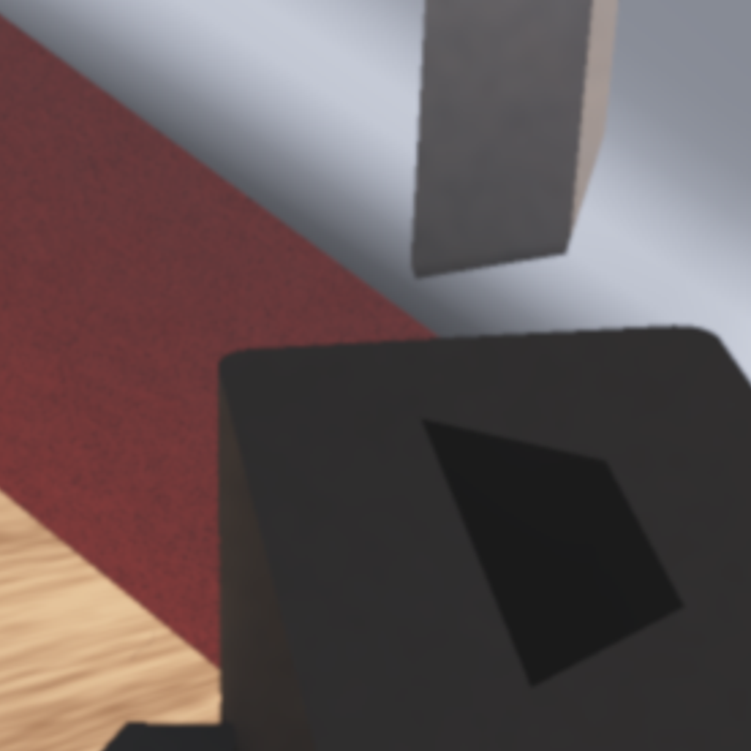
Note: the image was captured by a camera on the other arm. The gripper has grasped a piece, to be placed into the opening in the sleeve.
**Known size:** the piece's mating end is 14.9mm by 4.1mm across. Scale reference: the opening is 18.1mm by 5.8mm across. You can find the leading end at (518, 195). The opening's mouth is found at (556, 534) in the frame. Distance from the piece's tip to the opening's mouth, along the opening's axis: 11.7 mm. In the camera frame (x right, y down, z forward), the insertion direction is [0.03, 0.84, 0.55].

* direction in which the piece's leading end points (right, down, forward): [0.02, 0.84, 0.55]
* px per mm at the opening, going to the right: 30.9
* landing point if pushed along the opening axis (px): (494, 534)

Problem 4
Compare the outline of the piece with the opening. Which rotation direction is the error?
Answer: Clockwise

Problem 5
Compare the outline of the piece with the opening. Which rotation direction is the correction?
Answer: Counterclockwise

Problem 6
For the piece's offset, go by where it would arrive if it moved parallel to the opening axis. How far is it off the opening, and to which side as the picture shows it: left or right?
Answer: 2 mm to the left
